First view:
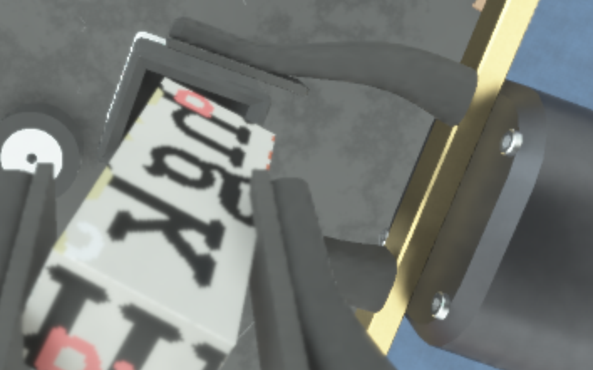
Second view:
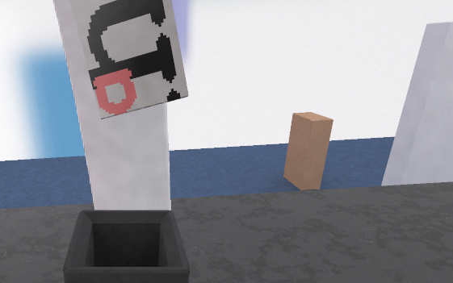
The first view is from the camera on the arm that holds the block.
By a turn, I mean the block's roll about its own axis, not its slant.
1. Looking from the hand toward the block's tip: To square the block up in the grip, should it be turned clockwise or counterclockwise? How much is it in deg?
counterclockwise, 23°
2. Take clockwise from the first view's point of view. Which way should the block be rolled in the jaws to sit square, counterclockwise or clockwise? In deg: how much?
counterclockwise, 23°
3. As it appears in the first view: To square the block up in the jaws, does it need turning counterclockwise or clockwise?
counterclockwise
